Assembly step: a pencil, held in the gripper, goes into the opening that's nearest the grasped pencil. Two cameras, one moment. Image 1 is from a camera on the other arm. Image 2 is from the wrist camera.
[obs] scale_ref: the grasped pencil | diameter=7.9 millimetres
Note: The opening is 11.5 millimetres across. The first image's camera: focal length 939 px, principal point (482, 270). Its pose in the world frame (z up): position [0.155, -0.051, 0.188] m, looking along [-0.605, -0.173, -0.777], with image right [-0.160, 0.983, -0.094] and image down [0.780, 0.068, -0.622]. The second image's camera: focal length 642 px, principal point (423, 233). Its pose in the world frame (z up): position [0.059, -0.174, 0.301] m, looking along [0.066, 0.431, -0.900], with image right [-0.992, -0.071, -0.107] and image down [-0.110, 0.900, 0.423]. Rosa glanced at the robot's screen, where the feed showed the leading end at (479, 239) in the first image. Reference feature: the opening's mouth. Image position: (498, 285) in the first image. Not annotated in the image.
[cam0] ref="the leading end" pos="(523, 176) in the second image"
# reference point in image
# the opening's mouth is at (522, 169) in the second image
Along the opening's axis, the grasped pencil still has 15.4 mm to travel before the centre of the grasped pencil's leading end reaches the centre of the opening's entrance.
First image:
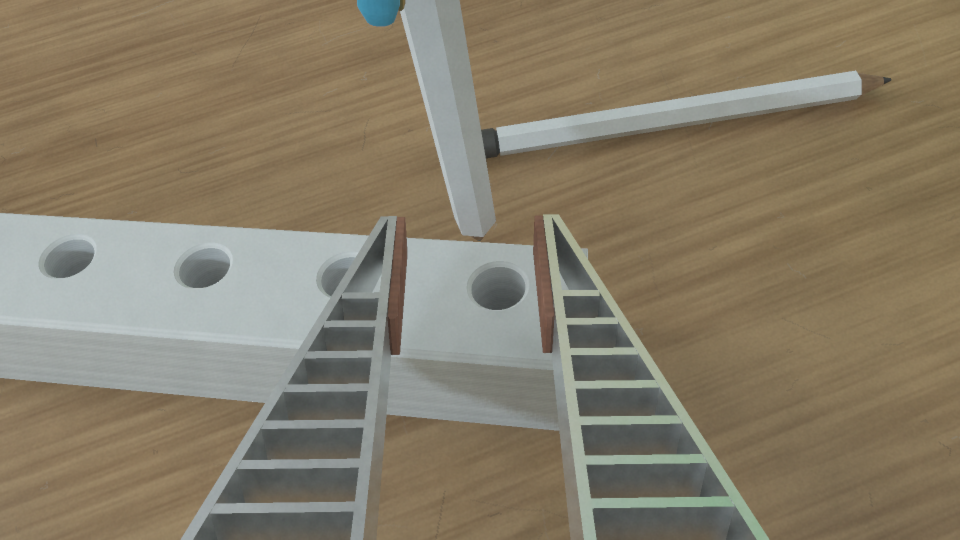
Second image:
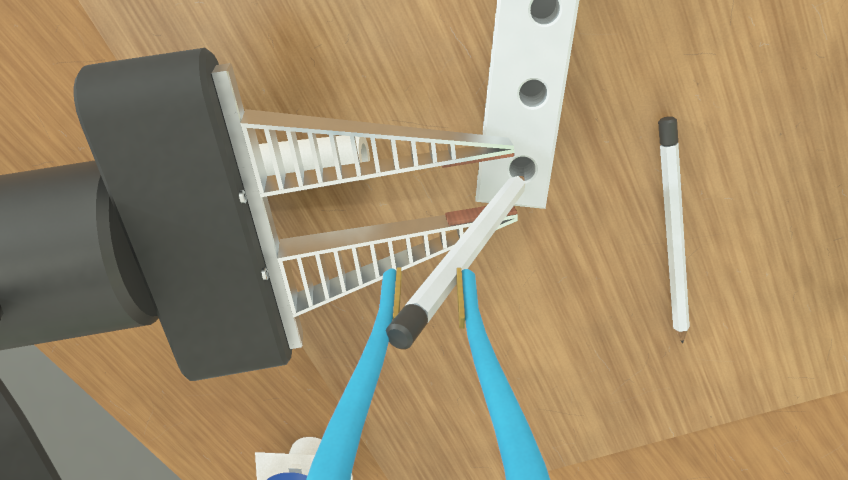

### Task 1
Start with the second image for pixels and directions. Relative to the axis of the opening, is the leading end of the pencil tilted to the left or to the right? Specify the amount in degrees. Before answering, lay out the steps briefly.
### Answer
Leading end at (523, 176)
50 mm back along its center line: (484, 226)
If it were straight, that would be at (527, 226)
The difference has a component of 43.6 px to the left
At about 2.92 px/mm, that's 43.6 / 2.92 = 14.9 mm
Its back end leans asin(14.9 / 50) = 17° that way, so its leading end points to the right
So: right, 17°
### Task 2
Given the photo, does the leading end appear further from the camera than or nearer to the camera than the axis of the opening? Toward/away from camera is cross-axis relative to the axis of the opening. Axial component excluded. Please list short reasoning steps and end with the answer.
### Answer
The second image: leading end at (523, 176), opening at (522, 169)
The first image: leading end at (479, 239), opening at (498, 285)
Let g be the gap along the axis, d the offset away from the second image's camera, and s the offset to the right in the second image
s ≈ 0.0 mm
In the second image it looks 2.9 mm out along the axis: 0.33 g + 0.94 d = 2.9
In the first image it looks 9.5 mm out along the axis: 0.61 g - 0.02 d + 0.79 s = 9.5
Solving: g = 15.5 mm, d = -2.4 mm
So: nearer
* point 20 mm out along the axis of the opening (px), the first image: (489, 222)
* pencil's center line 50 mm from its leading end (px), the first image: (451, 107)
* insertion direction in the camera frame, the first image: [0.09, 0.62, 0.78]
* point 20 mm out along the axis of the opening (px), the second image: (524, 186)
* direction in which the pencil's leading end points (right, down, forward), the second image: [0.40, -0.42, 0.81]
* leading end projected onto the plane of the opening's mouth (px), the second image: (521, 164)
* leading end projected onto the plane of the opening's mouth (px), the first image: (486, 286)
